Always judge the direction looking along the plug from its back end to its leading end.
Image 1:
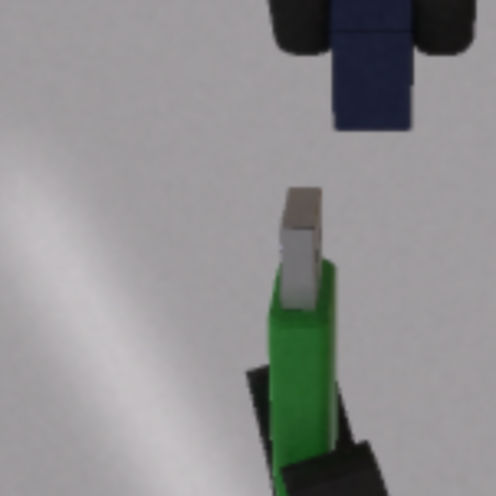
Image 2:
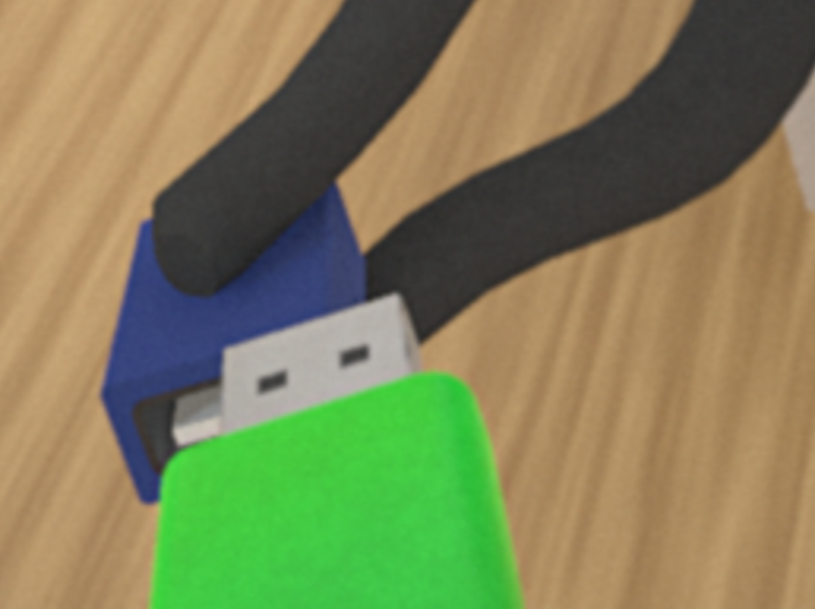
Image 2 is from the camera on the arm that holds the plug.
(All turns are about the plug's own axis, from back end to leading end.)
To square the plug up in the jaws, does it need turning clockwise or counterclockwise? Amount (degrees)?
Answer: Clockwise, 17.8 degrees
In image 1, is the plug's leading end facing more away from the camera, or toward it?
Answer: Toward
